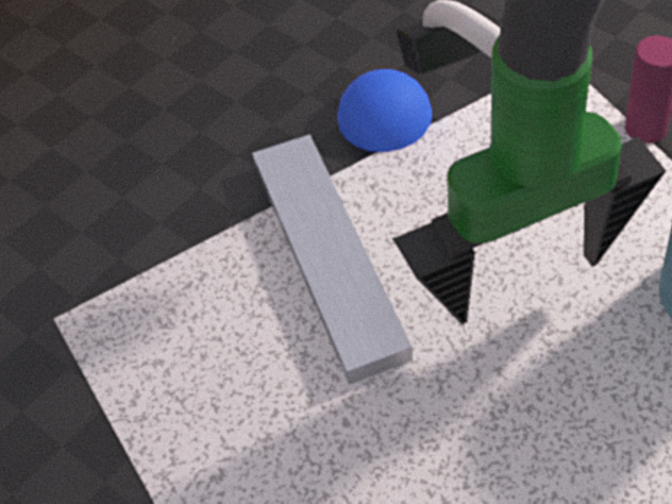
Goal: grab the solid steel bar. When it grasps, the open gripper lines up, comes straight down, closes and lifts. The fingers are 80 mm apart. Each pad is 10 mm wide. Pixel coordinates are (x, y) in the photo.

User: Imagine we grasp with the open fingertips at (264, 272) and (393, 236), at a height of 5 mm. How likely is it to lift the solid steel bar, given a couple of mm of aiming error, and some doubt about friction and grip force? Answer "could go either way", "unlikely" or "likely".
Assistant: likely
